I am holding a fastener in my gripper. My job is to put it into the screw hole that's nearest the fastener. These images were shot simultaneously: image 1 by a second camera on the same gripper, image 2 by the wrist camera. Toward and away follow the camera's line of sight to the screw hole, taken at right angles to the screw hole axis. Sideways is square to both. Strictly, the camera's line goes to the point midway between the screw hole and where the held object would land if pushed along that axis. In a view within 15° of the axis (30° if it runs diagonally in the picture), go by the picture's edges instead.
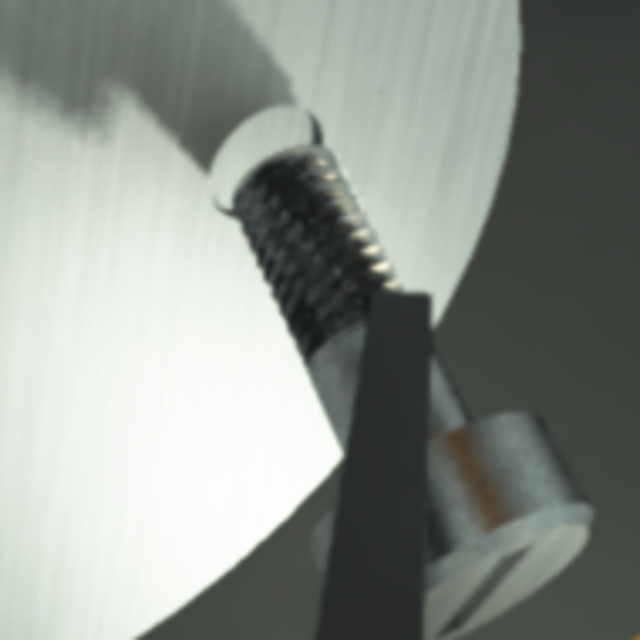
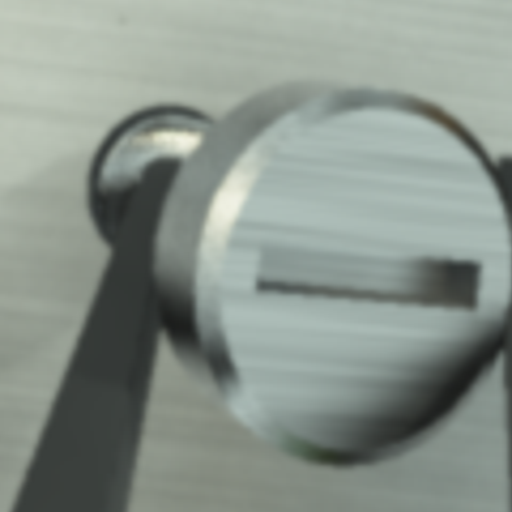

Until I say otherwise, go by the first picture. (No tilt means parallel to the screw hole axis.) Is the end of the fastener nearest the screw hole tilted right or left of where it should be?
right
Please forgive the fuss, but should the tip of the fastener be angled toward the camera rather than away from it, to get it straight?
No
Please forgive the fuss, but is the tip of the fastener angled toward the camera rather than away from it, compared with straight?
Yes
